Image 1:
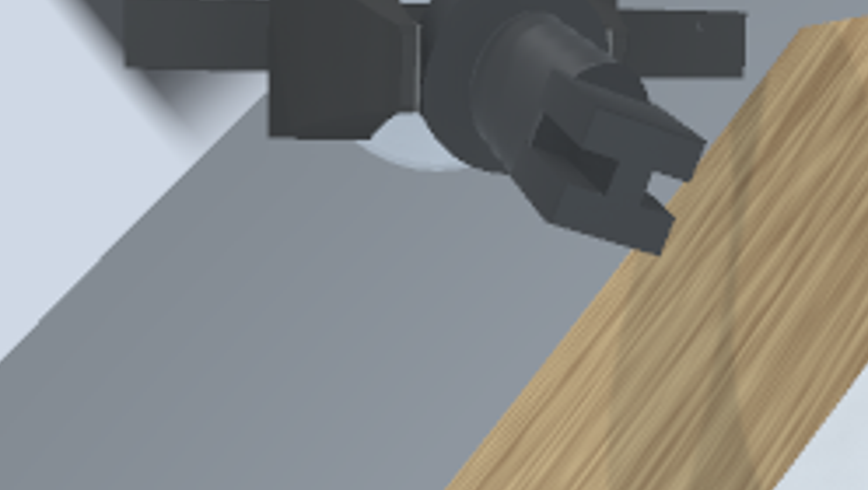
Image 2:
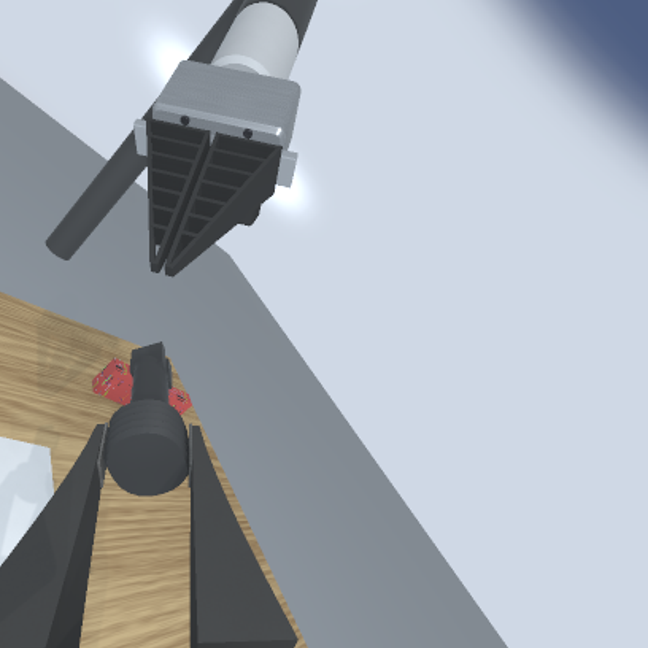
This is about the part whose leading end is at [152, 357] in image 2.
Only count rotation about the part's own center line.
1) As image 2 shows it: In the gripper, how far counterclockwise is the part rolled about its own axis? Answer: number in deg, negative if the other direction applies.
+19
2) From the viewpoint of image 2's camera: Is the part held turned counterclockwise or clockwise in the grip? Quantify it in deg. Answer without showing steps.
19° counterclockwise
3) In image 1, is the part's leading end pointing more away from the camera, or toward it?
Toward
